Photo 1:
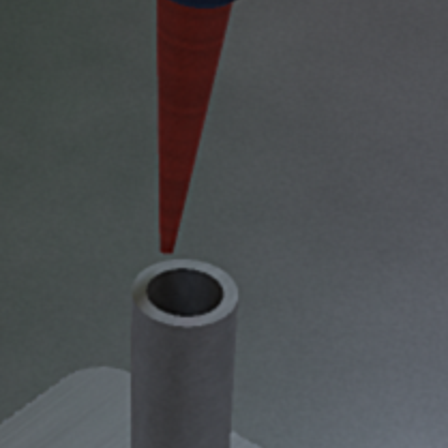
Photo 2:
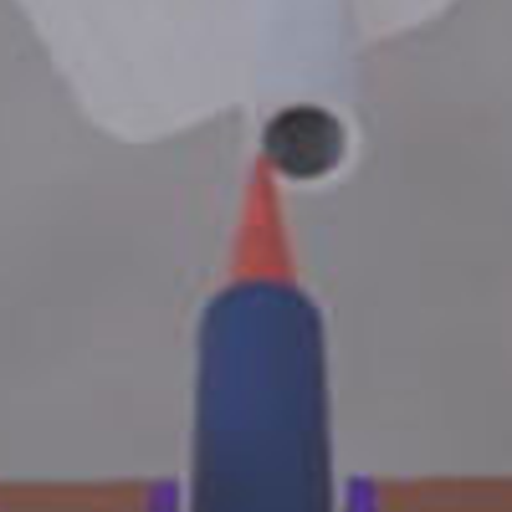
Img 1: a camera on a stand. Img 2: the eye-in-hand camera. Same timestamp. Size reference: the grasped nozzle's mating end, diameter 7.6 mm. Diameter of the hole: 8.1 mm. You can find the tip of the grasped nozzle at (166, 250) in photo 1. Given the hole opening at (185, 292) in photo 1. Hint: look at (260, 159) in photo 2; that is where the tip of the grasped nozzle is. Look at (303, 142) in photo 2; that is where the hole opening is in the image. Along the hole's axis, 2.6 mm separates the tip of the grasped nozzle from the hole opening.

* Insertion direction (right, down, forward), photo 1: [-0.10, 0.66, 0.75]

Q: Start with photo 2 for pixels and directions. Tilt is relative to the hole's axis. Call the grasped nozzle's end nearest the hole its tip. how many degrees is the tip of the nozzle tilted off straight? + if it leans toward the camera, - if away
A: -5°
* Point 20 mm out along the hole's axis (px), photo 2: (309, 260)
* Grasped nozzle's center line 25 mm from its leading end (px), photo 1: (190, 36)
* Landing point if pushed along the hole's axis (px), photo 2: (259, 145)
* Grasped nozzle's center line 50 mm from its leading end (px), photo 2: (262, 472)
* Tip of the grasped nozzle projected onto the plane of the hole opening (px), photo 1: (166, 269)
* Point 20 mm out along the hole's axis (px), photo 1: (189, 129)

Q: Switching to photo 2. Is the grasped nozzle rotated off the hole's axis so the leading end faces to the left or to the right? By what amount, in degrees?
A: 0 degrees
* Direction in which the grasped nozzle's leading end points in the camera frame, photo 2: [0.00, -0.32, 0.95]
